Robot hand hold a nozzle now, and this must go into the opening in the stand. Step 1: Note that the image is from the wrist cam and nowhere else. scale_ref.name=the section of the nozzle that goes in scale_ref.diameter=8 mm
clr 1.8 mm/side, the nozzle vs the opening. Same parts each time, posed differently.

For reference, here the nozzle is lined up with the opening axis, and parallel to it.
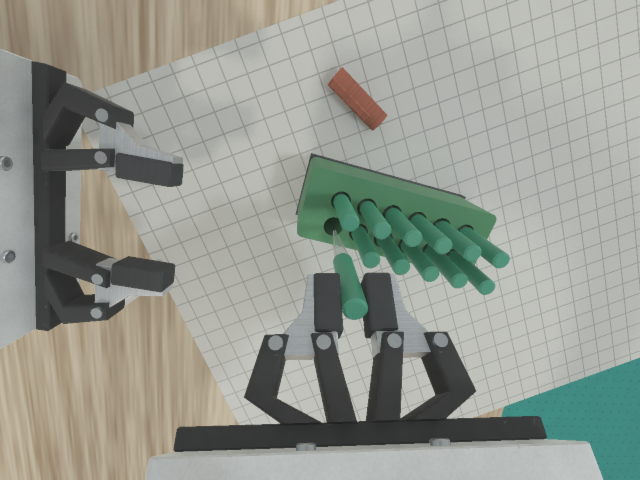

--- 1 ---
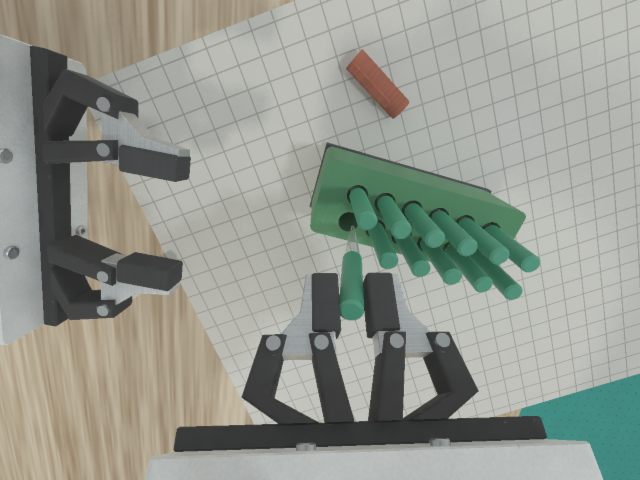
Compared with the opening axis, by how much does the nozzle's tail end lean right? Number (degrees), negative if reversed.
-6
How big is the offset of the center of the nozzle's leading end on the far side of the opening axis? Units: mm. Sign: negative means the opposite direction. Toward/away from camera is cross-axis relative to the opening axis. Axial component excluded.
3.4
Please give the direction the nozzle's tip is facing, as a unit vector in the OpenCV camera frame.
[0.10, -0.41, 0.91]

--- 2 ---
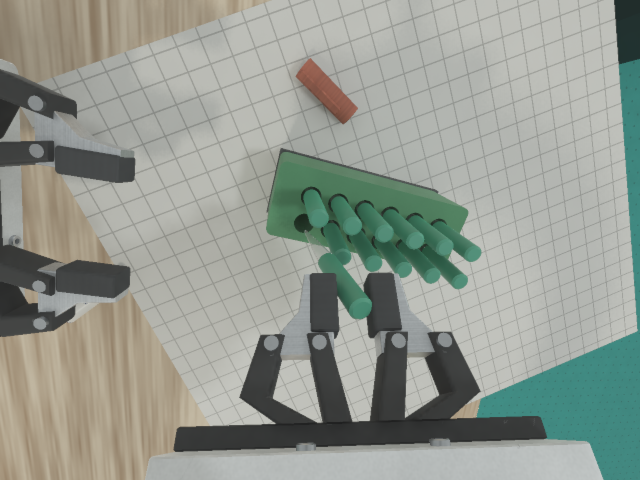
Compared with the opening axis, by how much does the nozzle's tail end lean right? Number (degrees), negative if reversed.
10
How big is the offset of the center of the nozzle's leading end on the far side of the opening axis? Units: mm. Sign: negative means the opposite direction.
2.8
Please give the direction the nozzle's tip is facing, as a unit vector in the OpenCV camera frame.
[-0.29, -0.37, 0.88]

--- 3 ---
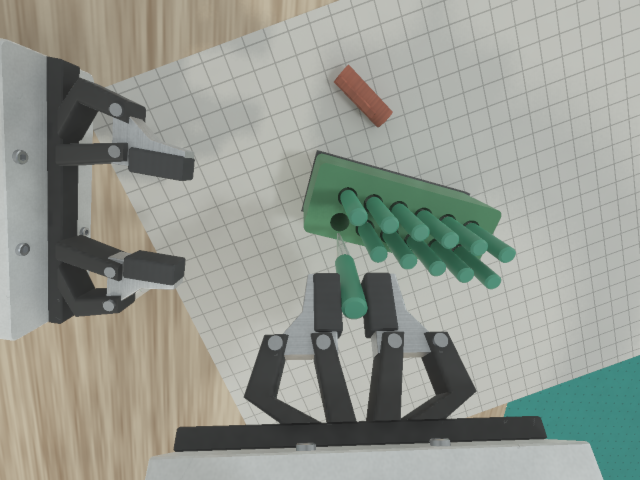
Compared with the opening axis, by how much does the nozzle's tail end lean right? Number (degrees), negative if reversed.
-1
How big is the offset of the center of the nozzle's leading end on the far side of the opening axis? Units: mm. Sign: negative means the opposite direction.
2.7
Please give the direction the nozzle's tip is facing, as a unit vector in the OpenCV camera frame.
[-0.02, -0.35, 0.94]
